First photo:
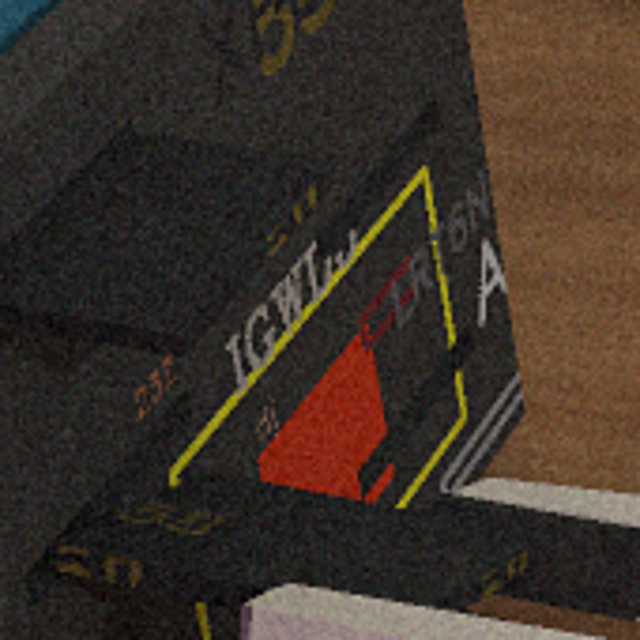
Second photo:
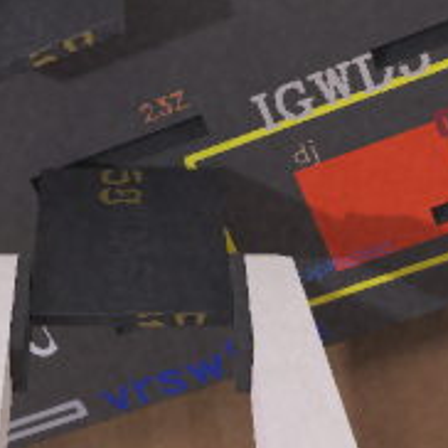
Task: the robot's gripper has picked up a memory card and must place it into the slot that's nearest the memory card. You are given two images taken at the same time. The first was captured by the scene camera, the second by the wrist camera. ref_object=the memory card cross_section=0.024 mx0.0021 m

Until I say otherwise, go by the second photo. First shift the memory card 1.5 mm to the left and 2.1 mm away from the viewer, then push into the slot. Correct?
Not yet. That move goes the wrong way. Roll the memory card 24° anticlockwise, as seen from its back end. Move the memory card 1.5 mm to the left and 2.1 mm toward the viewer. Then slide it straight in.
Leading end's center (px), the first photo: (132,517)
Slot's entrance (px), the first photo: (111,494)
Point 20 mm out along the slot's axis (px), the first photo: (323,538)
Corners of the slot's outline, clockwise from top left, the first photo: (186,387), (192,419), (31,610), (23,576)
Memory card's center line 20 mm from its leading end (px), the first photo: (344,561)
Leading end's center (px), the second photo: (129,174)
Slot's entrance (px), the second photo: (118,156)
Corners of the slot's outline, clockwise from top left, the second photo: (28,179), (200,113), (210,134), (39,198)
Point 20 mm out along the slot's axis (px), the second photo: (118,242)
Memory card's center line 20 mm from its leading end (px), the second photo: (130,260)
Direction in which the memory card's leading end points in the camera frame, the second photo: [-0.01, -0.60, 0.80]
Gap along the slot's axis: 1.1 mm
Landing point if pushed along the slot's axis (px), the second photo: (129,169)
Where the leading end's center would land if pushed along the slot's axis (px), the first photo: (120,514)
